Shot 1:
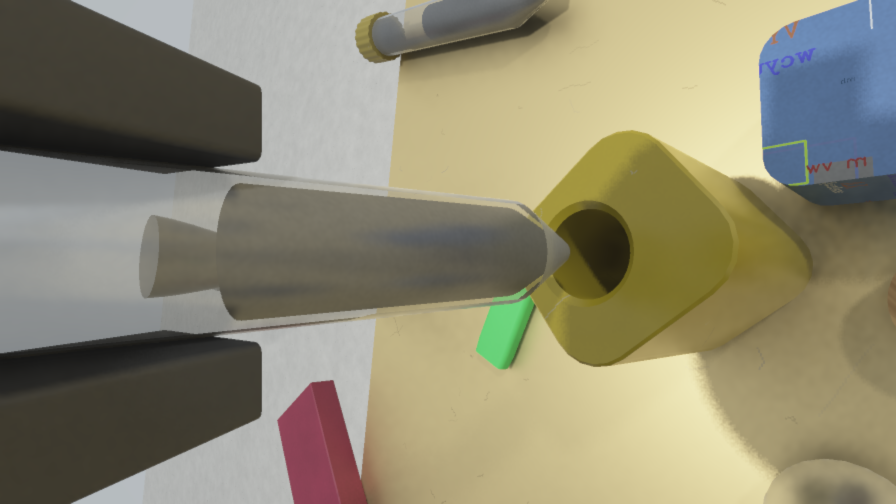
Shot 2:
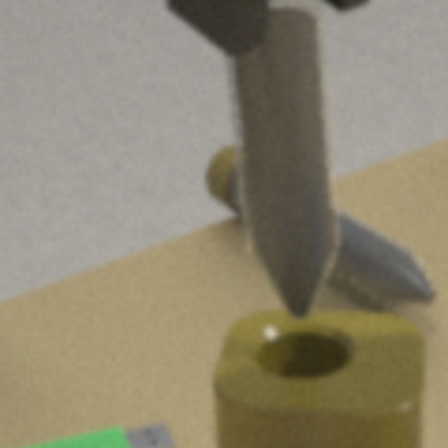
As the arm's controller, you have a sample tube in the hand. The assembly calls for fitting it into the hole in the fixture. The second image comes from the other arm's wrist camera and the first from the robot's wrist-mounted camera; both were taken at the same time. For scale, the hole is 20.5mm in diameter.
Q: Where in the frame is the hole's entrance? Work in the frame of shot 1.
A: [582, 253]
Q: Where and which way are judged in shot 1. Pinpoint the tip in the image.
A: [560, 251]
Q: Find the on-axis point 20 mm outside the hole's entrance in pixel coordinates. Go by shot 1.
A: [526, 245]
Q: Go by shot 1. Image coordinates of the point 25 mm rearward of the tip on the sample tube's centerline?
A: [476, 251]
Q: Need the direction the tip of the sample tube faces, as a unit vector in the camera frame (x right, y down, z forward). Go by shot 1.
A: [0.74, 0.00, 0.67]
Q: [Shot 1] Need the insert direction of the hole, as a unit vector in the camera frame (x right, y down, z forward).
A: [0.73, 0.08, 0.67]
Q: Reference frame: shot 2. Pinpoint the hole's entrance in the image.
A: [302, 349]
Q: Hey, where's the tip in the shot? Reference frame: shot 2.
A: [300, 315]
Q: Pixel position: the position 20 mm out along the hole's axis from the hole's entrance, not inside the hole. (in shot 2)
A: [300, 268]
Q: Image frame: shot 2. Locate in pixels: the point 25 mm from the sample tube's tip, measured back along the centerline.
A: [290, 212]
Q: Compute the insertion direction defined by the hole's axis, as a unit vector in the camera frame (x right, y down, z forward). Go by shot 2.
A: [0.00, 0.89, 0.46]
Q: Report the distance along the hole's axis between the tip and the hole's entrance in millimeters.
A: 8.8 mm
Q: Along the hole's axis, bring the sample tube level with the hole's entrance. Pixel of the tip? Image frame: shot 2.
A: [301, 350]
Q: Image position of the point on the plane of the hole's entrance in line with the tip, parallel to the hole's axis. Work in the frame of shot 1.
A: [582, 255]
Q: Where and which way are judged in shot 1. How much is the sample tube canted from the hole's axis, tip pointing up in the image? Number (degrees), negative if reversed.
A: 4.6
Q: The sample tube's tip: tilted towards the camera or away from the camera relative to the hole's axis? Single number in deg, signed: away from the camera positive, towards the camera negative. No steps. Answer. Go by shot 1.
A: -0.1
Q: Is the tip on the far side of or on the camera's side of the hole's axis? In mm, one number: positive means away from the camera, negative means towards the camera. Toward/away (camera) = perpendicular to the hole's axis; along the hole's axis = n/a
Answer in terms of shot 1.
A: 0.0
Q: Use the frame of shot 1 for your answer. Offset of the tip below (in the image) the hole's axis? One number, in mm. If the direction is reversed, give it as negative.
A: 0.4
